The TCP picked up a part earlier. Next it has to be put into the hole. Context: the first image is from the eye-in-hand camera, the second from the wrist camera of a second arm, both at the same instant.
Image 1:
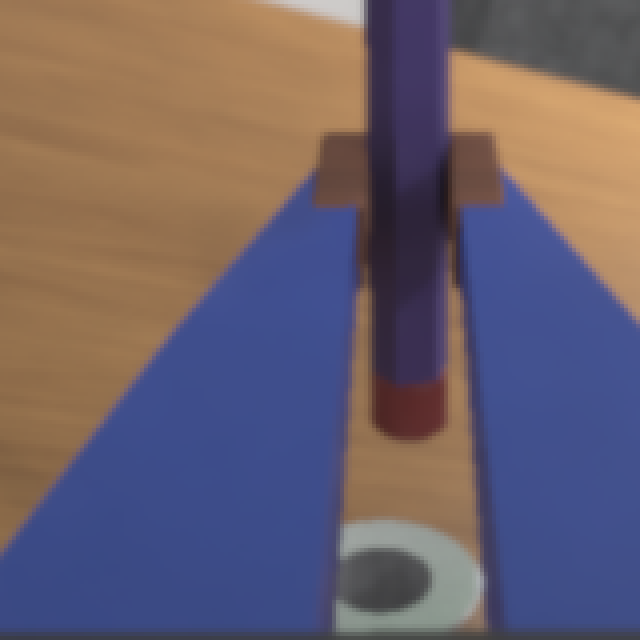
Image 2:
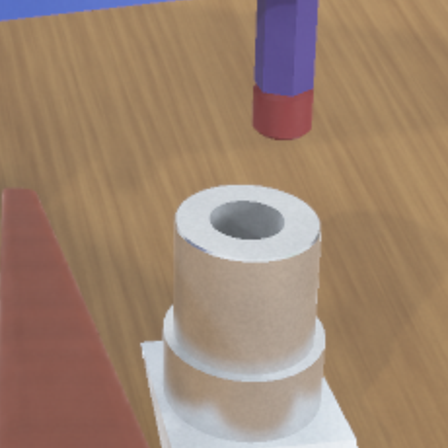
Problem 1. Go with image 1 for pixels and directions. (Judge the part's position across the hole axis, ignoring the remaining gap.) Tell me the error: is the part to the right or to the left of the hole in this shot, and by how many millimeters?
To the right, 4.1 millimeters

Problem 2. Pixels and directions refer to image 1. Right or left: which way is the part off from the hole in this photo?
It's off to the right.

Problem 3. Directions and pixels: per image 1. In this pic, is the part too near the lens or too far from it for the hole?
Too far

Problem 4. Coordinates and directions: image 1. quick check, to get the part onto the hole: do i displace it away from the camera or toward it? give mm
toward the camera, 5.2 mm

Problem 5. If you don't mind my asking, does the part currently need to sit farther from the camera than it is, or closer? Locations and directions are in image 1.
closer
